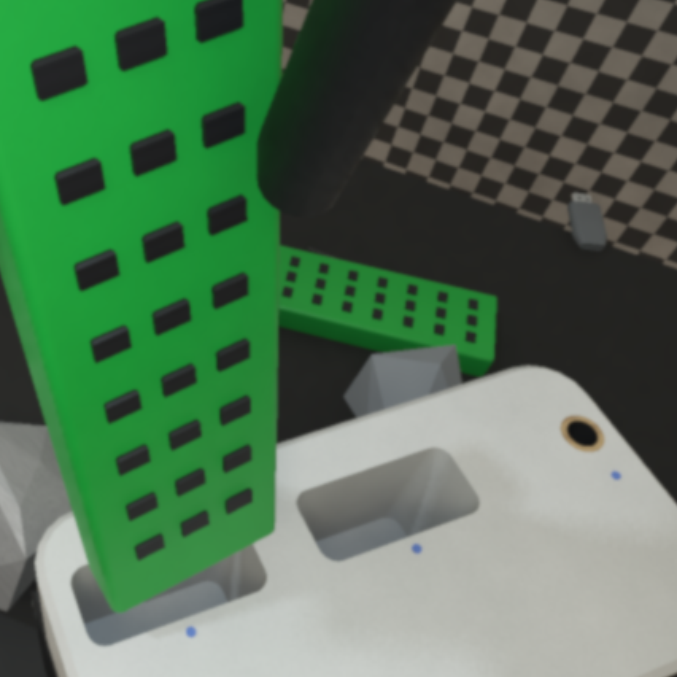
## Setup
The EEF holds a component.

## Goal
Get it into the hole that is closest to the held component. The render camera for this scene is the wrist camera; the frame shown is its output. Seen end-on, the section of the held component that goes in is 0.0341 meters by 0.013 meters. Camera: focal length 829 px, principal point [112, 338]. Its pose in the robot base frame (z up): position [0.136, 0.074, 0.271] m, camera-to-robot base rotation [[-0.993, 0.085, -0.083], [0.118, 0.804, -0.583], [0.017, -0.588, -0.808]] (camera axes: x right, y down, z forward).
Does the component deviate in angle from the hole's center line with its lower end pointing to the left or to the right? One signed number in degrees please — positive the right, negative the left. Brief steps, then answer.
Lower end at [182, 545]
50 mm back along its center line: [157, 364]
If it were straight, that would be at [212, 404]
The difference has a component of 63.8 px to the left
At about 7.16 px/mm, that's 63.8 / 7.16 = 8.9 mm
Its back end leans asin(8.9 / 50) = 10° that way, so its lower end points to the right
Answer: 10
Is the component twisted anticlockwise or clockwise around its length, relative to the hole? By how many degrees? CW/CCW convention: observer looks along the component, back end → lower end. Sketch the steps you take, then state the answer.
Across its lower end, its midline runs from [102, 587] to [258, 506]
Matched to the hole, that would run from [98, 578] to [263, 514]
So it's rolled about 7° anticlockwise
Answer: 7° anticlockwise
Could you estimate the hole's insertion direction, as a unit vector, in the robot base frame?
[0.00, 0.00, -1.00]
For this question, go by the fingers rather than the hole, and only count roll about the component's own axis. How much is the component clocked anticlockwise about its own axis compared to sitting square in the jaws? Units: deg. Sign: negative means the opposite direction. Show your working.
Across its lower end, its midline runs from [102, 587] to [258, 506]
Square in the fingers, that would run from [93, 547] to [272, 543]
So it's rolled about 29° anticlockwise
Answer: 29
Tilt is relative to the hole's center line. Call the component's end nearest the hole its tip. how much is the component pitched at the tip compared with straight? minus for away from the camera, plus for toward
+6°
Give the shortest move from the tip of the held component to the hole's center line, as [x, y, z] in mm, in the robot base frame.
[1.7, 1.4, 0.0]
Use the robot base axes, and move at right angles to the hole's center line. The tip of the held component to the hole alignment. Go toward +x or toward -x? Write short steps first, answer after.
Move to the right ≈ -1.1 mm, along [-0.93, 0.35, 0.00]
Move away from the viewer ≈ -1.9 mm, along [-0.35, -0.93, 0.00]
x: -1.1 × -0.93 + -1.9 × -0.35 = 1.7 mm
Answer: +x
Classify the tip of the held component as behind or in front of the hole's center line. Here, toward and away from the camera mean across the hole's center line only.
behind
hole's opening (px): [169, 578]
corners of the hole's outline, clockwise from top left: [65, 571], [238, 512], [273, 586], [92, 652]
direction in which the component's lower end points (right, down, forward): [0.13, 0.70, 0.71]
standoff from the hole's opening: 13.0 mm
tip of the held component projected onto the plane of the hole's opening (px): [176, 570]
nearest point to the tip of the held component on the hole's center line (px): [174, 553]
